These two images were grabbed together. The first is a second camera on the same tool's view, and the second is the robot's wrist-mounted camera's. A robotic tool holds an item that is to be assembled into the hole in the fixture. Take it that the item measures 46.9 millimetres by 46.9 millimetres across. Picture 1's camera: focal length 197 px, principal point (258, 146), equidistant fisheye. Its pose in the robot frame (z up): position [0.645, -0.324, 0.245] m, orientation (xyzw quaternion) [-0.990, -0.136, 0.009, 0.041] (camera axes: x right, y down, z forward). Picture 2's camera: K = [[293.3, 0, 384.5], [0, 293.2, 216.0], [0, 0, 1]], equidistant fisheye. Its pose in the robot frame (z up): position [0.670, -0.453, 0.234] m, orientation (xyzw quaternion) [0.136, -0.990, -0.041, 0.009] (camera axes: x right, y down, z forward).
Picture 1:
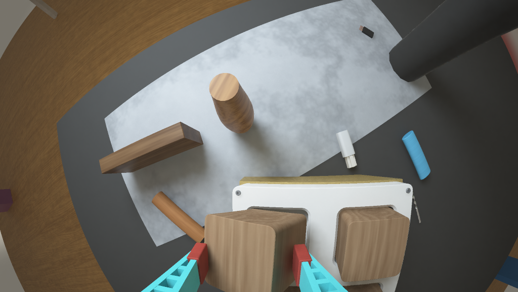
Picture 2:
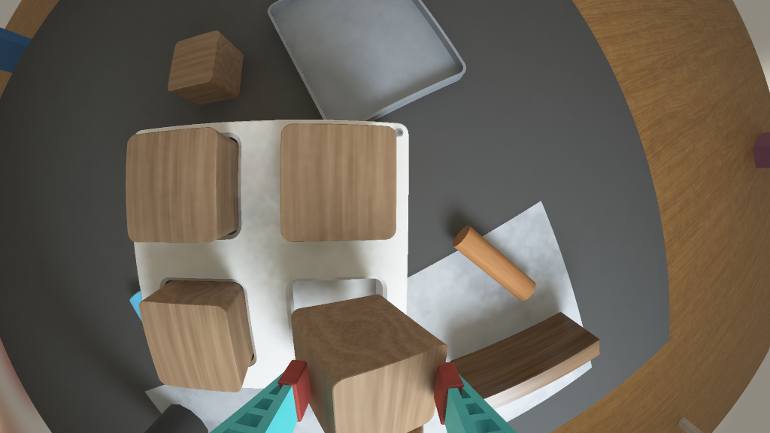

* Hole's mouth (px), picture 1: (276, 238)
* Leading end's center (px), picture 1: (274, 241)
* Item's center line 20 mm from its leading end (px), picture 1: (260, 248)
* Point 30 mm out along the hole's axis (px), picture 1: (270, 254)
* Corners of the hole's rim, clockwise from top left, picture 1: (247, 208), (308, 210), (305, 265), (247, 261)
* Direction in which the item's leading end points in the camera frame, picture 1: [0.52, 0.19, 0.84]
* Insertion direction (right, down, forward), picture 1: [0.23, 0.08, 0.97]
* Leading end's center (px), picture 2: (340, 342)
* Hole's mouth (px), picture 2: (338, 324)
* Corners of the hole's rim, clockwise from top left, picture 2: (288, 282), (383, 278), (383, 358), (297, 364)
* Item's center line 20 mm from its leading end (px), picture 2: (358, 365)
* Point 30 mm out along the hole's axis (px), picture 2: (344, 353)
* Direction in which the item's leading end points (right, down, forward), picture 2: [-0.52, -0.19, 0.84]
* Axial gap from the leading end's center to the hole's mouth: 14 mm
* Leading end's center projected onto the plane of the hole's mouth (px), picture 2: (337, 329)
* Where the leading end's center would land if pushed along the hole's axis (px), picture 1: (277, 235)
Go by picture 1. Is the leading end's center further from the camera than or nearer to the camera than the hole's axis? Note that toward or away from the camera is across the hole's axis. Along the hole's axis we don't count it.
Nearer
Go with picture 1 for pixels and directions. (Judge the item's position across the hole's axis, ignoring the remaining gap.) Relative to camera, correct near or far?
Far
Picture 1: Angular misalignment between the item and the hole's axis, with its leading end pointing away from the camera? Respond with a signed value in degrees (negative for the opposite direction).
0.6
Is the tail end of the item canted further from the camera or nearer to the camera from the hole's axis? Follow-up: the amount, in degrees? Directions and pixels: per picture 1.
0.6° nearer
